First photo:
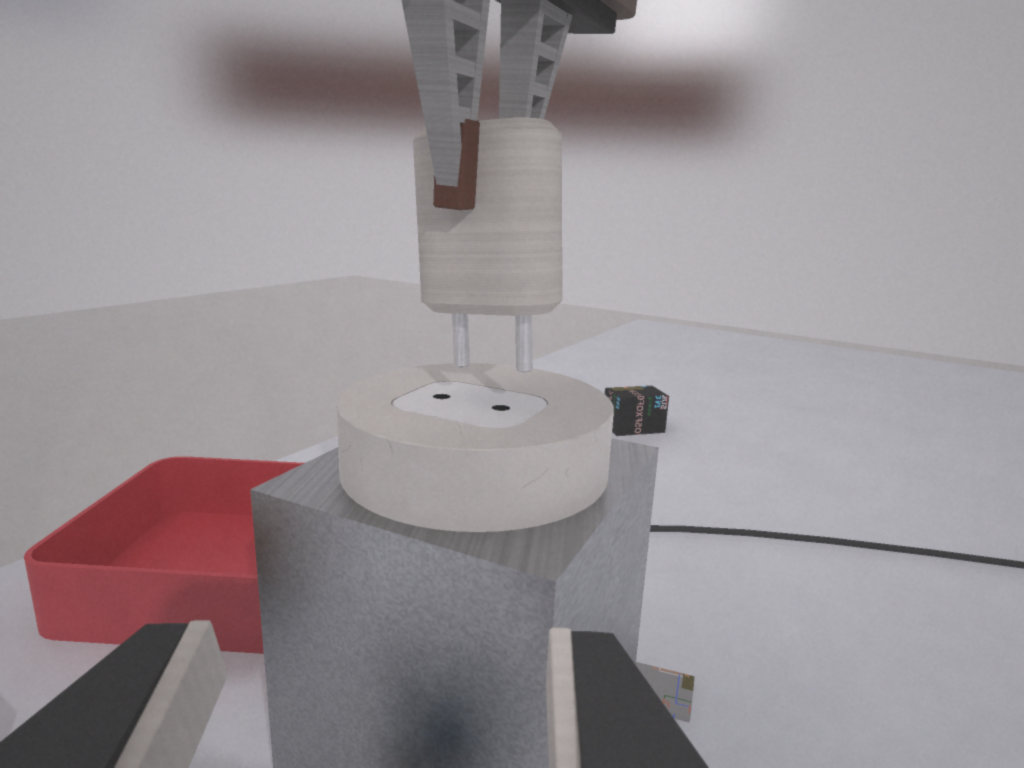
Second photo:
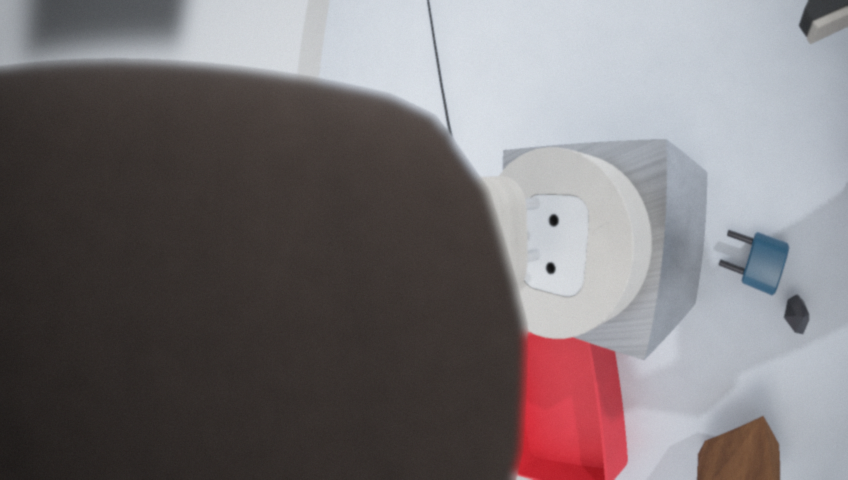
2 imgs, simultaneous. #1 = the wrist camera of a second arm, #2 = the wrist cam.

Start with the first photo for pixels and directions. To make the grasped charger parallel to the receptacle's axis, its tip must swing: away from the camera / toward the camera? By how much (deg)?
away, 3°
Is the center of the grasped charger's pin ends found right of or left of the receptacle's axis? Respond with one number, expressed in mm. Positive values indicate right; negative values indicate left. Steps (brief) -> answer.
Tip at (492, 368), receptacle at (470, 402)
Gap along the axis ≈ 10.7 mm
Pushed straight in, it lands at (491, 405)
Its miss has a component of 21.0 px right
Scale that way ≈ 3.6 px/mm
Offset = 21.0 / 3.6 = 5.8 mm
=> 5.8
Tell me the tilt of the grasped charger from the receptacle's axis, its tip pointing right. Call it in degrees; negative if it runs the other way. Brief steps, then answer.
Tip at (492, 368)
50 mm back along its center line: (487, 176)
If it were straight, that would be at (498, 176)
The difference has a component of 11.1 px left
At about 3.96 px/mm, that's 11.1 / 3.96 = 2.8 mm
Its rear end leans asin(2.8 / 50) = 3° that way, so its tip points right
=> 3
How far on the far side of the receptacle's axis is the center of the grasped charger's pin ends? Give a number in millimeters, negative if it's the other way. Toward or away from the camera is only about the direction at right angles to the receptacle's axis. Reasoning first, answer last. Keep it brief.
The first photo: tip at (492, 368), receptacle at (470, 402)
The second photo: tip at (536, 228), receptacle at (552, 244)
Let g be the gap along the axis, d the offset away from the first photo's camera, and s the offset to the right in the first photo
s ≈ 5.8 mm
In the first photo it looks 9.2 mm out along the axis: 0.95 g + 0.31 d - 0.01 s = 9.2
In the second photo it looks 5.1 mm out along the axis: 0.57 g + 0.79 d + 0.23 s = 5.1
Solving: g = 10.7 mm, d = -3.0 mm
=> -3.0
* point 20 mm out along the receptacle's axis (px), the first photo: (472, 332)
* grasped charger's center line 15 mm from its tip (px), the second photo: (509, 233)
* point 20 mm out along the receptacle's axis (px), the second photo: (520, 248)
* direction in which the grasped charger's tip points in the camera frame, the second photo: [0.84, -0.13, 0.53]
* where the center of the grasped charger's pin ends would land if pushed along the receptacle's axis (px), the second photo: (552, 228)
